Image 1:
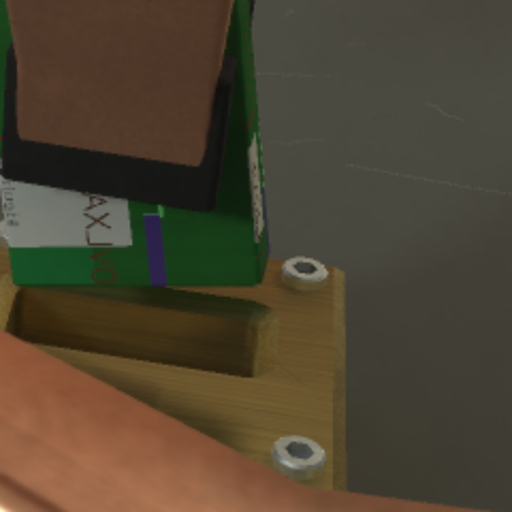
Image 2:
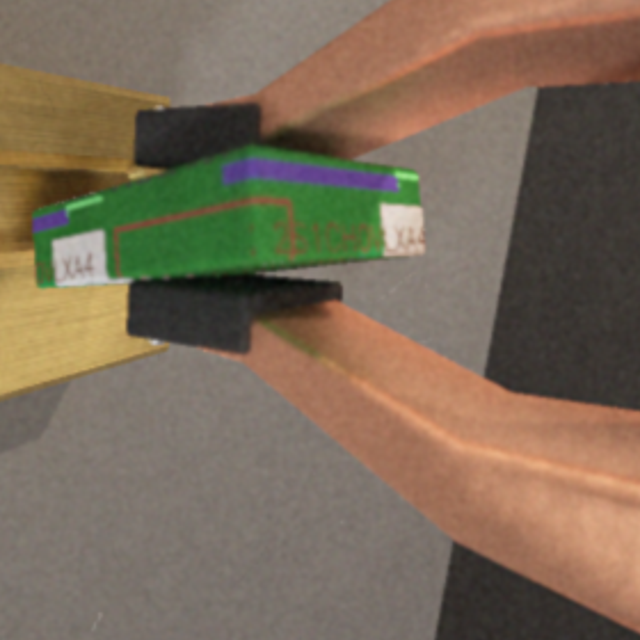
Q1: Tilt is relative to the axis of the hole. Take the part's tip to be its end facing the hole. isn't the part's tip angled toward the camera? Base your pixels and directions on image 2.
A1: no

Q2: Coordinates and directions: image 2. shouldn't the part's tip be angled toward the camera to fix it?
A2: yes

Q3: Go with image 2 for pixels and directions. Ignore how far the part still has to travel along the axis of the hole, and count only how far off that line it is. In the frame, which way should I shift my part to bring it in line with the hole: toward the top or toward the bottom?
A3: top

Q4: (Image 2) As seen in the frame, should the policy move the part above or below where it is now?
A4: Above

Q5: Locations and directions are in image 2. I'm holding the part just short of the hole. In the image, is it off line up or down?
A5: down

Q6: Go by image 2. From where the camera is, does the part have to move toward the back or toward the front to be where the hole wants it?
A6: front

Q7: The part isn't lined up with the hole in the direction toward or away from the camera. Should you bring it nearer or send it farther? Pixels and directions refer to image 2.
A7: Nearer

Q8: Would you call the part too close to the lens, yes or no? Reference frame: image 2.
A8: No

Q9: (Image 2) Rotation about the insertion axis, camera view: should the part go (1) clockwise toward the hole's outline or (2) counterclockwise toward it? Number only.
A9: 2

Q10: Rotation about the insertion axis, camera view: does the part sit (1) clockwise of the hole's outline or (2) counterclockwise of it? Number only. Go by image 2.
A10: 1

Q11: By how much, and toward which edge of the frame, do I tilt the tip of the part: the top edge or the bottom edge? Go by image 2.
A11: 9° toward the top edge

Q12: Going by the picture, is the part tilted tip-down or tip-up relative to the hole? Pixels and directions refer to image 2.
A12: tip-down

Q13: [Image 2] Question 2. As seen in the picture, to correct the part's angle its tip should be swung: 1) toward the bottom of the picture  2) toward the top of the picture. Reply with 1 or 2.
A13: 2
